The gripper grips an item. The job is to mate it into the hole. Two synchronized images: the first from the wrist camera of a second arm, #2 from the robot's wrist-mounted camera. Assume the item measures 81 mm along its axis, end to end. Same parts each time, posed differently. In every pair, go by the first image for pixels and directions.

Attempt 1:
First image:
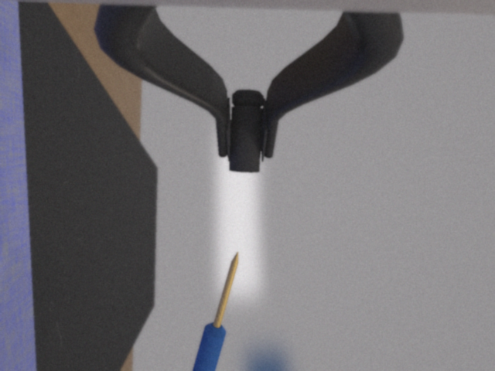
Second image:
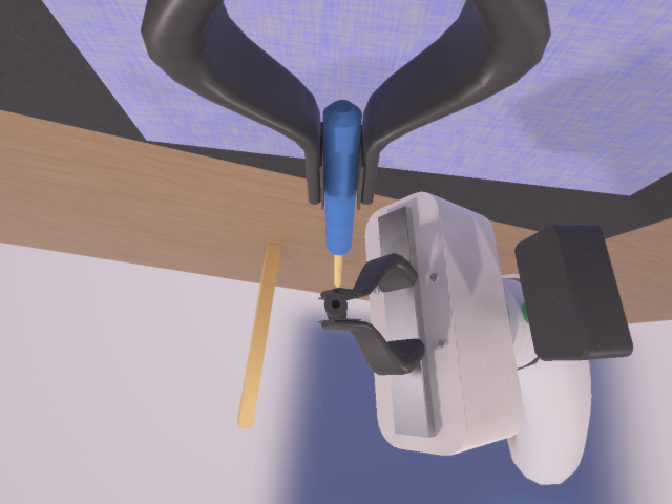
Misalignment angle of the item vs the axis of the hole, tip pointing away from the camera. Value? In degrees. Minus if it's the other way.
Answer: 3
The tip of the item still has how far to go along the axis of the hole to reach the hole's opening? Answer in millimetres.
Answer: 27.6 mm

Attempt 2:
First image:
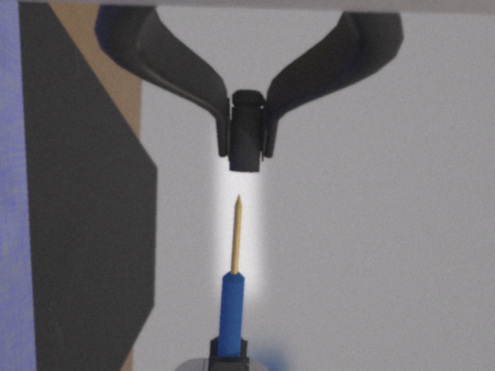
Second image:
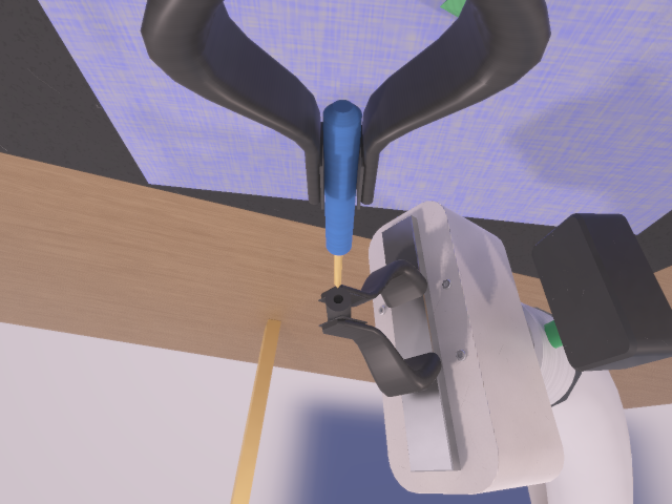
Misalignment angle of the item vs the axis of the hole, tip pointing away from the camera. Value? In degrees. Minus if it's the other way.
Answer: 2
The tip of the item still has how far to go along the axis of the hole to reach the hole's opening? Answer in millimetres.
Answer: 7.8 mm

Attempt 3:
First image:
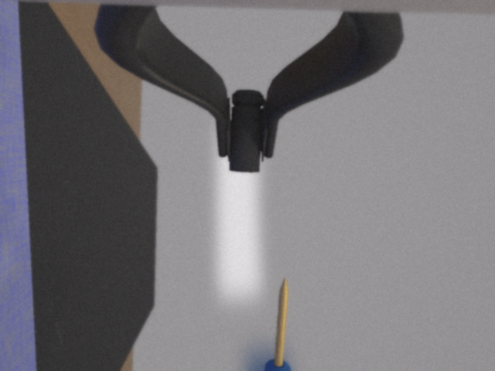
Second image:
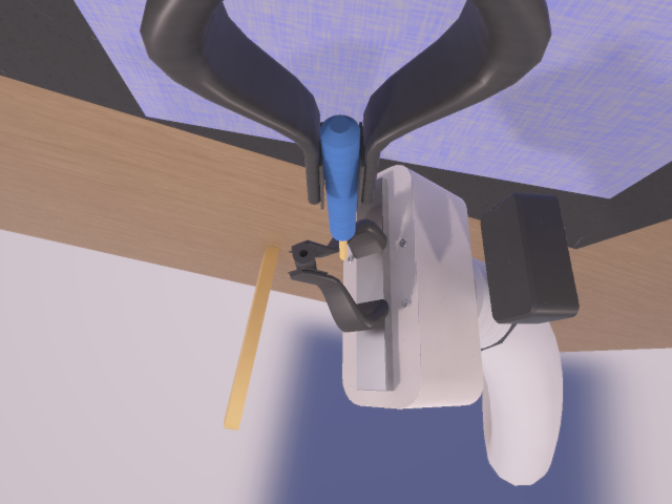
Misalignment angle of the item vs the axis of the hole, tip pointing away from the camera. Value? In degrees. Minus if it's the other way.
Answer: -1
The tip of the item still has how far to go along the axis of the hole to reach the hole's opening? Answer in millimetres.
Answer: 28.2 mm
